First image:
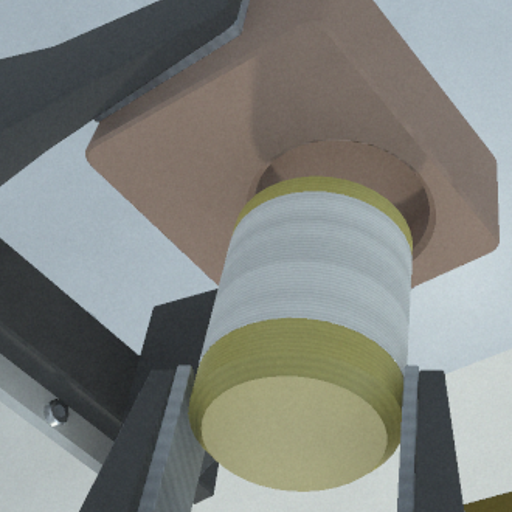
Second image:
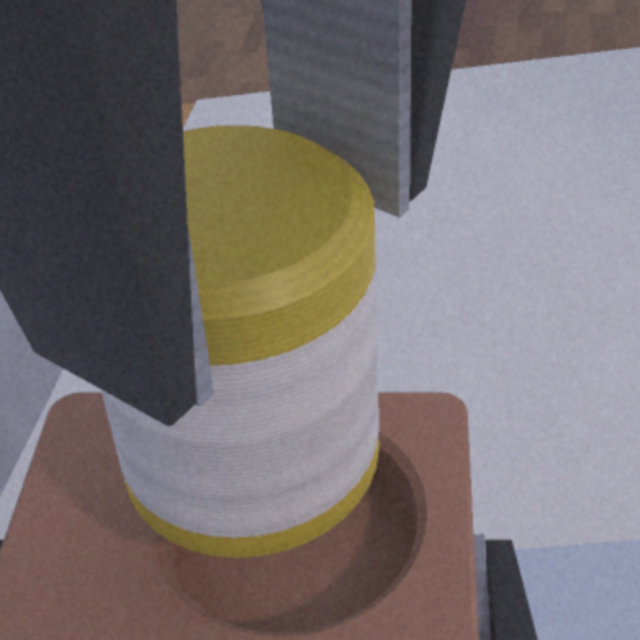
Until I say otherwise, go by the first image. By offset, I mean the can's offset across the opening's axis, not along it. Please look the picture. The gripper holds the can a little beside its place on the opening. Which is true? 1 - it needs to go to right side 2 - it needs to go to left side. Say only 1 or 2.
1

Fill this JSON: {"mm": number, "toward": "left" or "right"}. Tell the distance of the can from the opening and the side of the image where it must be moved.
{"mm": 2, "toward": "right"}

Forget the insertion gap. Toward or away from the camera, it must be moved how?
Away from the camera

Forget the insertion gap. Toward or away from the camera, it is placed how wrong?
Too much toward the camera

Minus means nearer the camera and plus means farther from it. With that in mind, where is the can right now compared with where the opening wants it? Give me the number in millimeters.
-3 mm
